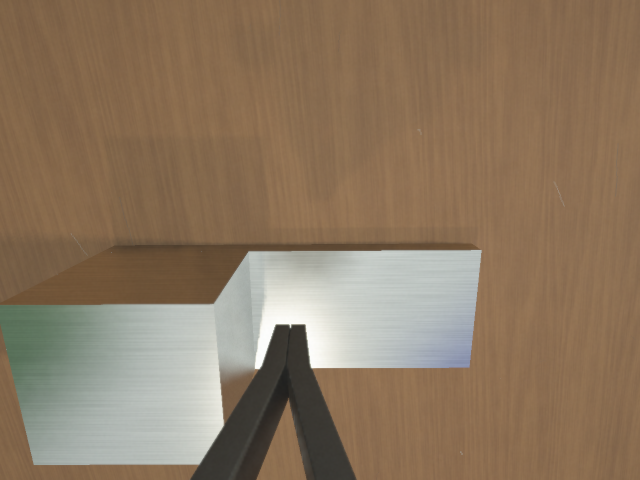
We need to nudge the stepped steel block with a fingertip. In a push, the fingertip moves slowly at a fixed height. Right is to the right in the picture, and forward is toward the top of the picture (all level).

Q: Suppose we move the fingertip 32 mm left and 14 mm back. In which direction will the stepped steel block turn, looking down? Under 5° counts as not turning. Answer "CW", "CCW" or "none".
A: none

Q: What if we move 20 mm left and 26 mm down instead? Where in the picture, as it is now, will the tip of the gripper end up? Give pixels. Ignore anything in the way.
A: [243, 307]

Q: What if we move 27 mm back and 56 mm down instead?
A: [301, 333]

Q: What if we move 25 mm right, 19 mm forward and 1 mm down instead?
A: [370, 286]

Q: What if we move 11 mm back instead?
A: [292, 372]

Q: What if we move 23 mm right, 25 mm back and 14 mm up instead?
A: [366, 442]

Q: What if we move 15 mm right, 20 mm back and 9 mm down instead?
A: [337, 379]

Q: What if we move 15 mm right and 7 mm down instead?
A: [337, 332]

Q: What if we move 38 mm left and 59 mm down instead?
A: [221, 277]
